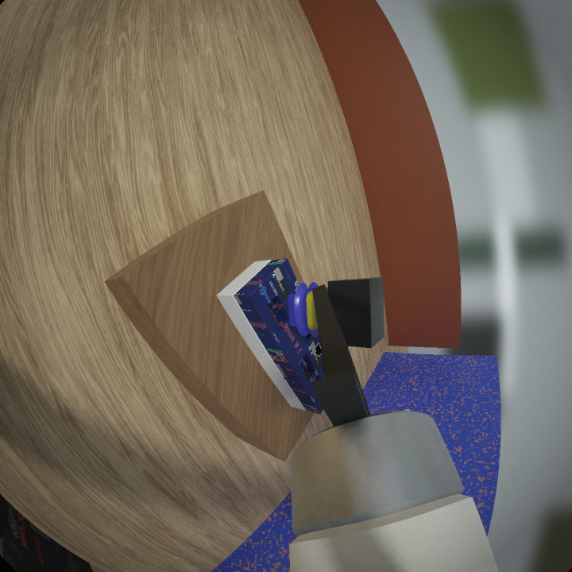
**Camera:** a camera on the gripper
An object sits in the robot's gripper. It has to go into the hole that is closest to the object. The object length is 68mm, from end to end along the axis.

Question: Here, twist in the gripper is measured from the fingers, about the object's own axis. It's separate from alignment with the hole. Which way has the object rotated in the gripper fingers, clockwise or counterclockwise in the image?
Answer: Clockwise

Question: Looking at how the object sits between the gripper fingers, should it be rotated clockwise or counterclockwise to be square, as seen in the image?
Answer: Counterclockwise

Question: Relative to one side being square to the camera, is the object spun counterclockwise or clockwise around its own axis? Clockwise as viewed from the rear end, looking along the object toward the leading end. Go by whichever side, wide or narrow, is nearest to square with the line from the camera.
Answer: counterclockwise

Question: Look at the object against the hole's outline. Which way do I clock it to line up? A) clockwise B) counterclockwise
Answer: B

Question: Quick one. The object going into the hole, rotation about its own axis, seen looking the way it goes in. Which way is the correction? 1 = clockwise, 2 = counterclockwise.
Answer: 2

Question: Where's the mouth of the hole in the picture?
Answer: [279, 312]

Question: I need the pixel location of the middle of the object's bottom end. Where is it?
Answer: [293, 309]

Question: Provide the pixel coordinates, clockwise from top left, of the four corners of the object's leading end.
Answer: [287, 294], [297, 293], [299, 322], [289, 325]

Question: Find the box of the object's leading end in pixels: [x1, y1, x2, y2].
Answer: [287, 293, 299, 325]

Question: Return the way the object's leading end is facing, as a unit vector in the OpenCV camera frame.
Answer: [-0.79, 0.05, 0.61]

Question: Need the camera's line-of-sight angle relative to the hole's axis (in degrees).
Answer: 49°

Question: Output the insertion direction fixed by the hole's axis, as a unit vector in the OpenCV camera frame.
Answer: [-0.79, 0.05, 0.62]

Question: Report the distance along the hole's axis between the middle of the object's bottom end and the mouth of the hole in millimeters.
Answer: 15.4 mm

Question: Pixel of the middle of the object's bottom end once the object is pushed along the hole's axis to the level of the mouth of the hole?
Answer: [278, 308]
